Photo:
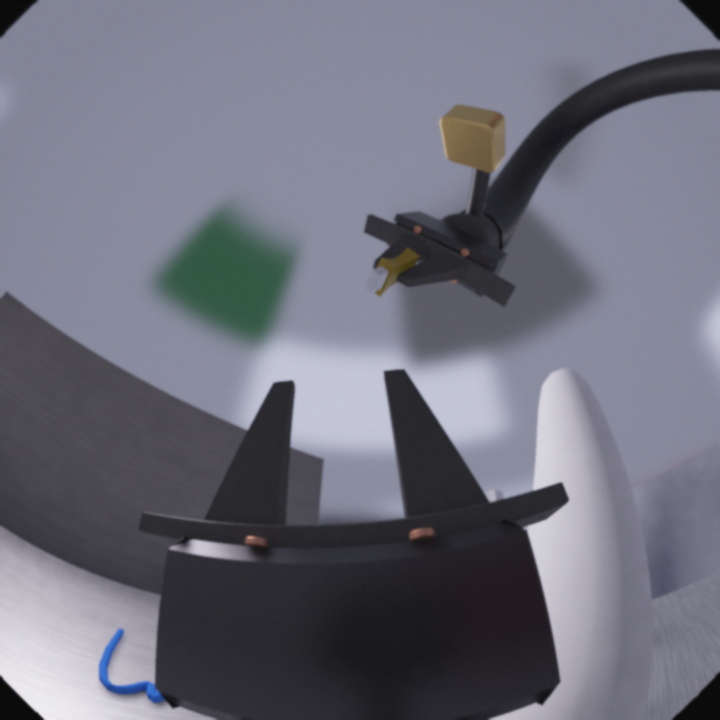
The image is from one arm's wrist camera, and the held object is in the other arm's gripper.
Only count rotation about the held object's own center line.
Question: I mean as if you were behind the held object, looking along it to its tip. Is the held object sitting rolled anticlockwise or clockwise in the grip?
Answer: Anticlockwise
